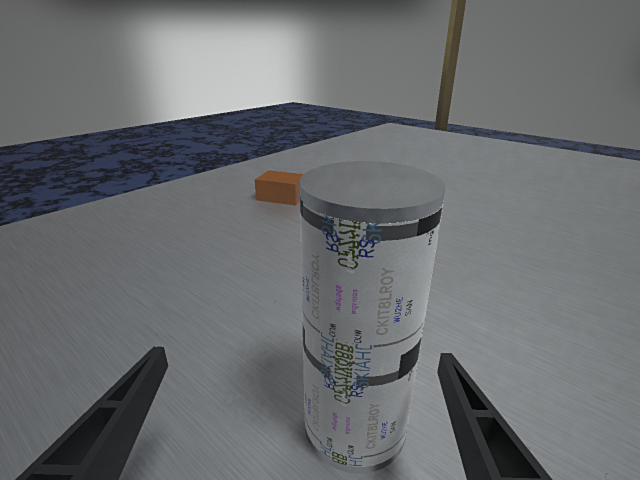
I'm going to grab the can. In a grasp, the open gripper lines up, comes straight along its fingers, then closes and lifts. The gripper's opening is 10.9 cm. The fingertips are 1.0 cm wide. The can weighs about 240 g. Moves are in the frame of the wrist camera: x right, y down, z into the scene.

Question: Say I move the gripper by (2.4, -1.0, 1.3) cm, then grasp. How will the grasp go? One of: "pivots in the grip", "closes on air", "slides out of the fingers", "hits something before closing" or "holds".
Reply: holds

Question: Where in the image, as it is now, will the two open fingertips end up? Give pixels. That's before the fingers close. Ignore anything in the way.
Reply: (233, 325) and (486, 330)

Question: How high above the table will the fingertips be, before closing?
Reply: 7.0 cm

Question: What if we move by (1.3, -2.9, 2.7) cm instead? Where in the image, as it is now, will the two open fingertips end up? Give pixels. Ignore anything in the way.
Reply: (217, 278) and (450, 283)

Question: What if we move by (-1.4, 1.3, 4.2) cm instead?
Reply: (170, 357) and (385, 362)

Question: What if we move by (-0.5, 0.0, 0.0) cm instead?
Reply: (154, 356) and (427, 362)

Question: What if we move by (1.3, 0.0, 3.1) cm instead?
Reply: (219, 337) and (447, 342)
